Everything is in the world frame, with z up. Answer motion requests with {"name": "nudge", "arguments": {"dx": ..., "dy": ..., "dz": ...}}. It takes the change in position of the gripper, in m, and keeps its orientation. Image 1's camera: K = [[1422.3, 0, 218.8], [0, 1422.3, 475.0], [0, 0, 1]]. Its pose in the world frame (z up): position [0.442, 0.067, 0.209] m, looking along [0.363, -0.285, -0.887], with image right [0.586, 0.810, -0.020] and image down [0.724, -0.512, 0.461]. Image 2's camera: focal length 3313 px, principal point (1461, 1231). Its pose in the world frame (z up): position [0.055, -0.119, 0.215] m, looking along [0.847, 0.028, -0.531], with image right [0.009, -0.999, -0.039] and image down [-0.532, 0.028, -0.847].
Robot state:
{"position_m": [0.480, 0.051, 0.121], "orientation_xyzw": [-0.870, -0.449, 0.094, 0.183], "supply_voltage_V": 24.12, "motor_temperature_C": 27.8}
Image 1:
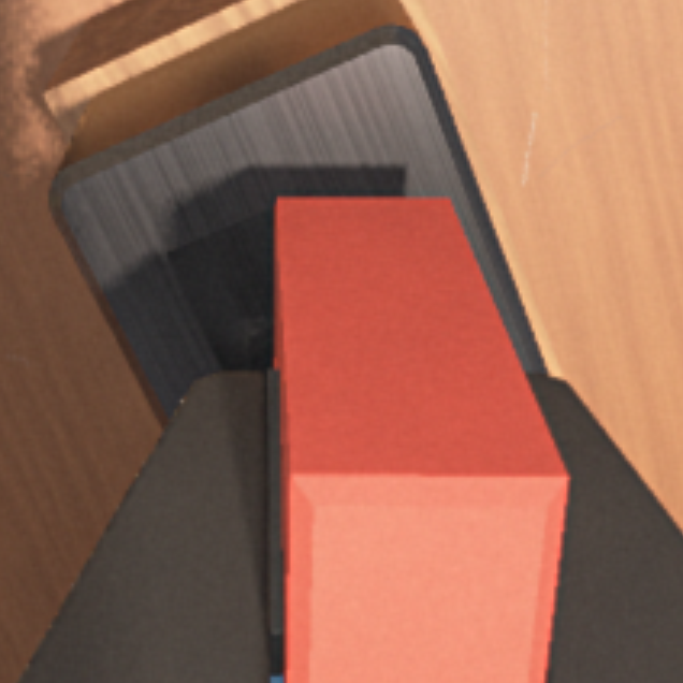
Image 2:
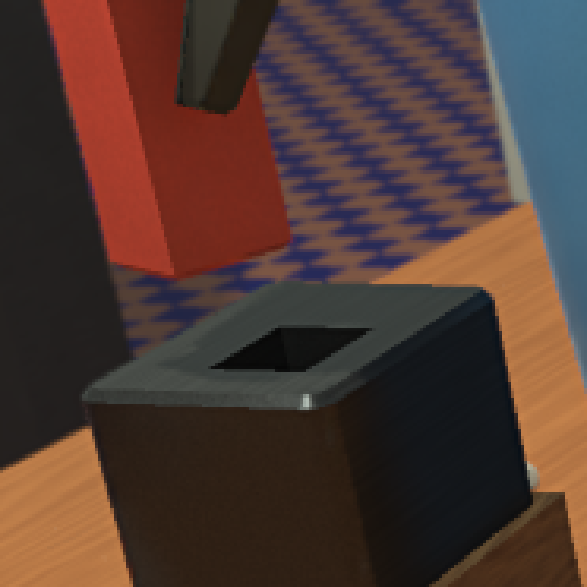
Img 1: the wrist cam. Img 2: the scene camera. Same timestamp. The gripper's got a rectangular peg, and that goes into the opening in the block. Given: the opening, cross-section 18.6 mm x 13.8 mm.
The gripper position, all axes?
[0.480, 0.051, 0.121]
